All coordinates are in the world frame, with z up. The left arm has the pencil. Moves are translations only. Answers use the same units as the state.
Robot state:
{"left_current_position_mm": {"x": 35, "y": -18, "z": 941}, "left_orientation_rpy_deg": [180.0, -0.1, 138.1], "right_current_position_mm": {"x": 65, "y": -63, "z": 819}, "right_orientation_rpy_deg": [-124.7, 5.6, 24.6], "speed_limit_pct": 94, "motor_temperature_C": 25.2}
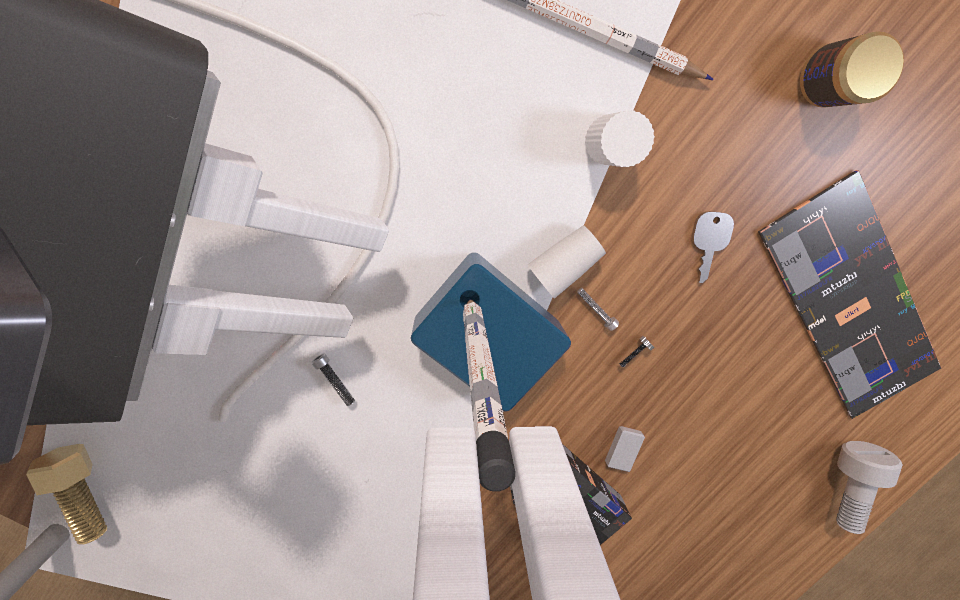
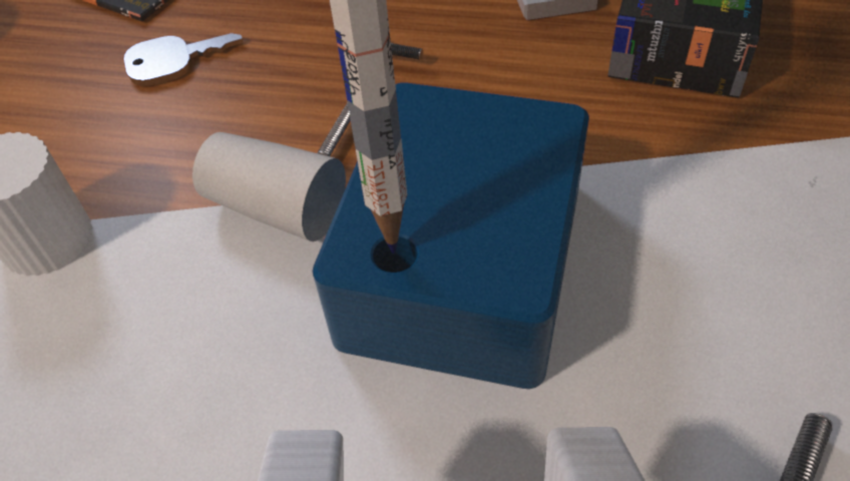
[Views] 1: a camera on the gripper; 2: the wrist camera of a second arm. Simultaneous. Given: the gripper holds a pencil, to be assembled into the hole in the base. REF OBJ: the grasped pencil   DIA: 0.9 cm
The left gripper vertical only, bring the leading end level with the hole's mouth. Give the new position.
{"x": 35, "y": -18, "z": 941}
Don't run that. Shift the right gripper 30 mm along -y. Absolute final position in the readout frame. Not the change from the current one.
{"x": 65, "y": -93, "z": 819}
